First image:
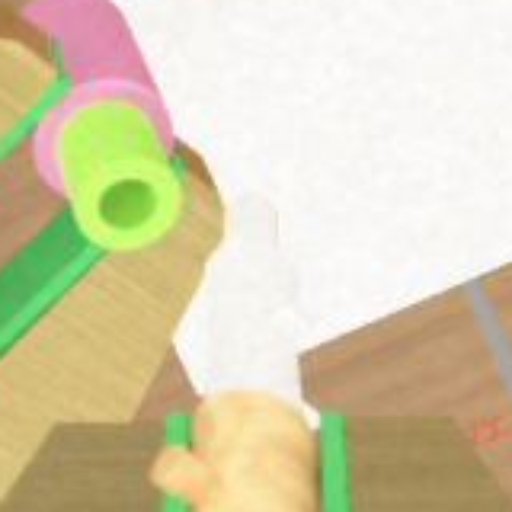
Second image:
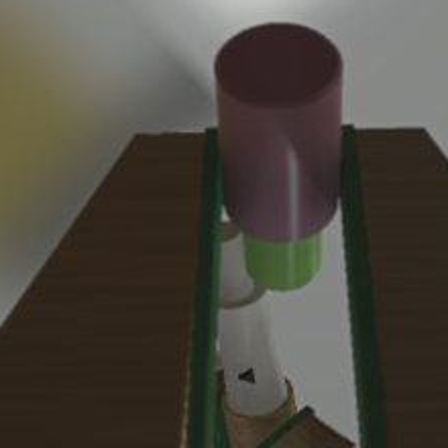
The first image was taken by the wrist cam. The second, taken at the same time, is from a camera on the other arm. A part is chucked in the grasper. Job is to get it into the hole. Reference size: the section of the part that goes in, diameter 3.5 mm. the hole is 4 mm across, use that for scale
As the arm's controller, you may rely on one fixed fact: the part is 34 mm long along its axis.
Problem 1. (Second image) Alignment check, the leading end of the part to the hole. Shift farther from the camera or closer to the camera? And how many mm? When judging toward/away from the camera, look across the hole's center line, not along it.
closer, 6 mm

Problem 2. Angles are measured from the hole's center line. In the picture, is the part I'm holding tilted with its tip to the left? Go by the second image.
Yes

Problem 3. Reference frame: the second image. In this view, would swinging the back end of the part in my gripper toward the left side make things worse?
No

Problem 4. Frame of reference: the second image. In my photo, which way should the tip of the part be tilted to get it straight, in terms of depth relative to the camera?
Toward the camera

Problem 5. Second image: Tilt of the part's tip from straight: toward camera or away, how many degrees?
Away, 13°
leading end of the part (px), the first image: [251, 212]
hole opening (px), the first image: [128, 204]
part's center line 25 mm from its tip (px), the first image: [254, 487]
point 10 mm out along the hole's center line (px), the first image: [160, 289]
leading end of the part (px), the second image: [223, 231]
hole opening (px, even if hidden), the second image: [282, 259]
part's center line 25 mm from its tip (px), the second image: [263, 422]
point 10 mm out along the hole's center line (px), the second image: [283, 325]
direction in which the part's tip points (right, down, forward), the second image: [-0.15, -0.91, -0.38]
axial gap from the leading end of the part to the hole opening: 3 mm
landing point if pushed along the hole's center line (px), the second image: [222, 213]
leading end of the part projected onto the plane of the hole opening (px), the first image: [241, 192]
